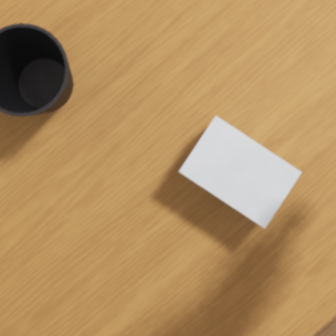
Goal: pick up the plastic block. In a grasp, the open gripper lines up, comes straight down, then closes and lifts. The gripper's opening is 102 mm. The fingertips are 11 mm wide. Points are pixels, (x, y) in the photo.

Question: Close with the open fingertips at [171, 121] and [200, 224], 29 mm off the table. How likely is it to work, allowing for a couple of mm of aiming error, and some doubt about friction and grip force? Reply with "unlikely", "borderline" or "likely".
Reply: unlikely
